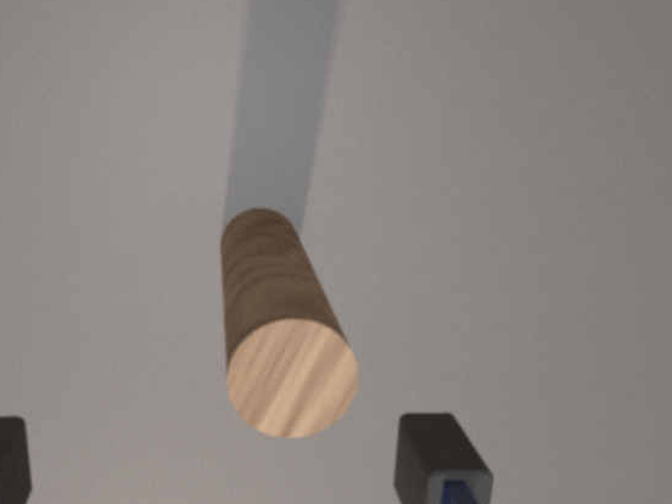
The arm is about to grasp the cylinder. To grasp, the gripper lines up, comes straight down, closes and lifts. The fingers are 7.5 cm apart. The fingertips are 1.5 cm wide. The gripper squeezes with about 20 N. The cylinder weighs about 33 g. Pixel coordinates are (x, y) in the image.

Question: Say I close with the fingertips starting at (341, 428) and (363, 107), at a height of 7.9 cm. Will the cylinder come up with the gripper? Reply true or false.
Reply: false
